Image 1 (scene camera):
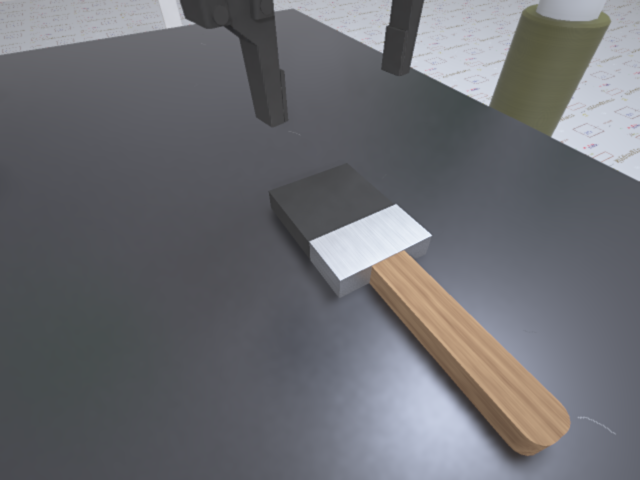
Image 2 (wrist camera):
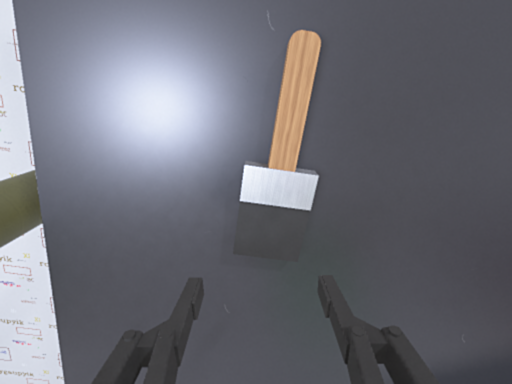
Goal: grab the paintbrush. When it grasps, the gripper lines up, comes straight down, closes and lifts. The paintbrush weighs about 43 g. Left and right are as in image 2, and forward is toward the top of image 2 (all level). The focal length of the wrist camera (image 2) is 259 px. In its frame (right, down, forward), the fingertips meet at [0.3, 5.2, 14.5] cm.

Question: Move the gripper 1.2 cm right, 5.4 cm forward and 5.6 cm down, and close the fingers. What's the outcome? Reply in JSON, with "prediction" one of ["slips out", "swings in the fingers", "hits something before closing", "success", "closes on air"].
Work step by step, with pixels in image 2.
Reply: Open fingertips: [230, 167] and [322, 165]
Their height above the table: 0.8 cm
Way in: clear.
The fingers overlap it by 0.5 cm from their tips.
Width at the pads: 3.7 cm
Once gripped, the pads press on it about 10° from head-on.
Weight: about 43 g
Center of mass: [278, 179], 0.9 cm horizontally from the middle of where it's gripped
The pads can hold that.
Answer: {"prediction": "success"}

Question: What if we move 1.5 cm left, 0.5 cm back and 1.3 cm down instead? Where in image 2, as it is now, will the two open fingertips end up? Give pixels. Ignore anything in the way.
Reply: [183, 278] and [287, 276]

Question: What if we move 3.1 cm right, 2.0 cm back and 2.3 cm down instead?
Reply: [258, 286] and [354, 285]

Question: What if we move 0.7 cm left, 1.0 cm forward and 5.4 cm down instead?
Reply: [207, 225] and [293, 223]

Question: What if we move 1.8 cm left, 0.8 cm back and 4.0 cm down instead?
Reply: [189, 256] and [278, 255]
